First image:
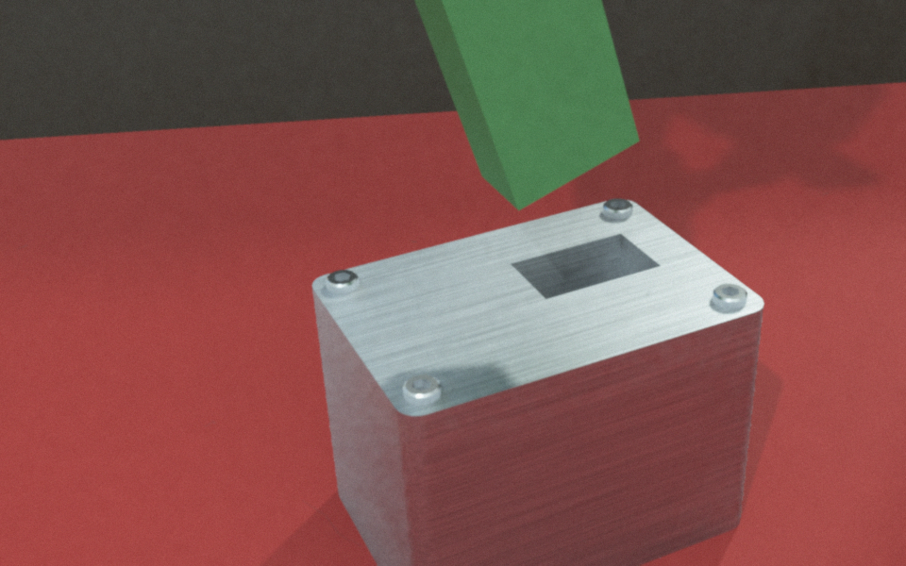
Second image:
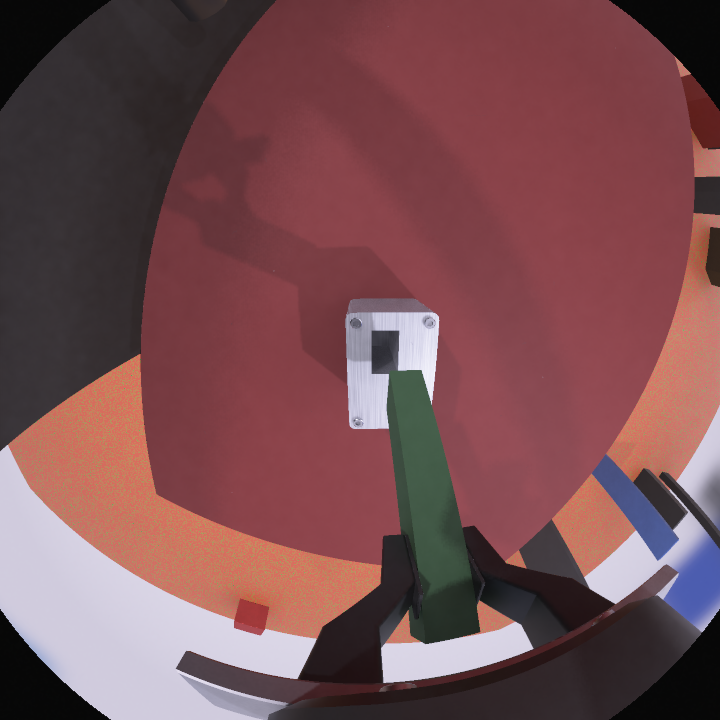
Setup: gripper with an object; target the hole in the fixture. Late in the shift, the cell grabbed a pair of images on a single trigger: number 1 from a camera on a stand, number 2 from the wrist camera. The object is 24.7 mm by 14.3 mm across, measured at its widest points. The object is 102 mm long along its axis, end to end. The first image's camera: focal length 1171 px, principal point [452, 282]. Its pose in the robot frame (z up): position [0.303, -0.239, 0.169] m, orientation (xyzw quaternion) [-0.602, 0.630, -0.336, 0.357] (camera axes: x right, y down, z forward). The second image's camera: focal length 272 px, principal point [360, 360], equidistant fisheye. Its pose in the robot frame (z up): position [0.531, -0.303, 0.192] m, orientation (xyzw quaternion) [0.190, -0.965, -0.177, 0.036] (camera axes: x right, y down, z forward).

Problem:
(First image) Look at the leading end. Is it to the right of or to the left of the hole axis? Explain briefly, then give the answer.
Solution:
Leading end at [559, 159], hole at [585, 264]
Gap along the axis ≈ 27.3 mm
Pushed straight in, it lands at [559, 291]
Its miss has a component of 25.7 px to the left
Scale that way ≈ 5.26 px/mm
Offset = 25.7 / 5.26 = 4.9 mm
Answer: Left
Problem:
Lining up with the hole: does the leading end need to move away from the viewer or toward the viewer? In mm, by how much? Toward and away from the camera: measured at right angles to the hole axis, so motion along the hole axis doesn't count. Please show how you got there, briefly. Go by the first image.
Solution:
The first image: leading end at [559, 159], hole at [585, 264]
The second image: leading end at [403, 390], hole at [385, 352]
Let g be the gap along the axis, d the offset away from the first image's camera, and s the offset to the right in the first image
s ≈ -4.9 mm
In the first image it looks 18.5 mm out along the axis: 0.86 g + 0.51 d + 0.01 s = 18.5
In the second image it looks 19.1 mm out along the axis: 0.34 g - 0.66 d - 0.67 s = 19.1
Solving: g = 27.4 mm, d = -9.8 mm
Answer: Away, 9.8 mm
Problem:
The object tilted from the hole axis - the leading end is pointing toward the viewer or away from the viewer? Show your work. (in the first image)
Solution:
If it were straight, the object would be seen about 65° from end-on
It's seen about 56° from end-on
Its rear end leans 65 - 56 = 9° toward the viewer, so its leading end points away from the viewer
Answer: Away
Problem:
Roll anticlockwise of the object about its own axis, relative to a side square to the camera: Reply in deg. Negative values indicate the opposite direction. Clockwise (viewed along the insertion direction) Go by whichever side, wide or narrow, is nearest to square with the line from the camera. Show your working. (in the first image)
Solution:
Across its leading end, its midline runs from [499, 193] to [617, 125]
Square to the camera, that would run from [492, 181] to [626, 136]
So it's rolled about 20° anticlockwise
Answer: 20
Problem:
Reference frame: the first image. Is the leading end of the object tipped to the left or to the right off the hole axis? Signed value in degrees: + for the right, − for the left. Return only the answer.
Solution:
15
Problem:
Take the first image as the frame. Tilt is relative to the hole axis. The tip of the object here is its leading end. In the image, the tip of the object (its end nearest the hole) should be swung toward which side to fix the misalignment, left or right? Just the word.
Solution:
left
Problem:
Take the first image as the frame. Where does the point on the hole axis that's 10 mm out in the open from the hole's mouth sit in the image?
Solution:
[585, 219]
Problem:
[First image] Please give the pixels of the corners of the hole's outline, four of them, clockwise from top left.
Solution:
[510, 263], [620, 233], [661, 266], [546, 299]
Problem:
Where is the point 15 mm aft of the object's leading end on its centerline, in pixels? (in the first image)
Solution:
[536, 88]
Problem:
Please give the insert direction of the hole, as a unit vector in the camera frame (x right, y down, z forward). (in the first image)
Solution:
[0.05, 0.85, 0.52]
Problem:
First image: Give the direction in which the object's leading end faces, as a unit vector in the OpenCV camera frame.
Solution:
[0.31, 0.73, 0.61]
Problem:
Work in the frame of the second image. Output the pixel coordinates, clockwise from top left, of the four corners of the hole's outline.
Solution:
[371, 330], [399, 330], [397, 373], [371, 374]
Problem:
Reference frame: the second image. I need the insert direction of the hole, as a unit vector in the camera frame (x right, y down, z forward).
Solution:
[0.00, -0.36, 0.93]
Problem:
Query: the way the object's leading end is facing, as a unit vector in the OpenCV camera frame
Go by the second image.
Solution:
[-0.03, -0.62, 0.78]
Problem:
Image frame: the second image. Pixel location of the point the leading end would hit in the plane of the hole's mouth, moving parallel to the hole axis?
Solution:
[395, 367]
